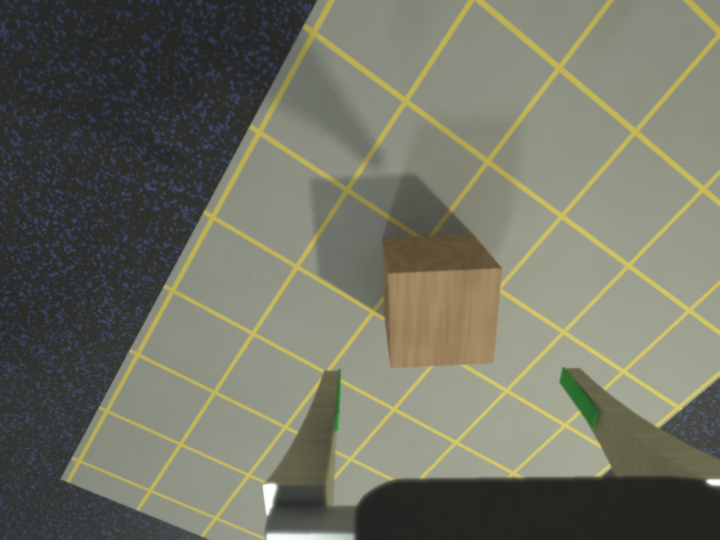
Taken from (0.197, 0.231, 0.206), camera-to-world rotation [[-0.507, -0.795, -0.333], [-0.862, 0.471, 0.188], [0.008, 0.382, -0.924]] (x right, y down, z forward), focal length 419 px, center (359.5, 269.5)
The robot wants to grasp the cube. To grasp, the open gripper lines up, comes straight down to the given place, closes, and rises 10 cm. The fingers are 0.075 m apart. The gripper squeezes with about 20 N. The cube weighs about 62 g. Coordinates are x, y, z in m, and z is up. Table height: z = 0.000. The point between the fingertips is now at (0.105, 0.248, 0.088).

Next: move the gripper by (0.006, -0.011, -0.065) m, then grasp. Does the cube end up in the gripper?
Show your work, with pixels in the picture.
Open fingertips: (359, 272) and (517, 271)
Their height above the table: 0.024 m
Way in: clear.
The fingers overlap it by 0.023 m from their tips.
Width at the pads: 0.046 m
Once gripped, the pads press on it head-on.
Weight: about 62 g
Center of mass: (434, 296), 0.013 m horizontally from the middle of where it's gripped
The pads can hold that.
Answer: Yes.

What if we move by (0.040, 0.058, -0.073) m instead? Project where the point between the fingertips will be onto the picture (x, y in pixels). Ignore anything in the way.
(279, 278)

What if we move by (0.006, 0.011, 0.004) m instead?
(414, 383)
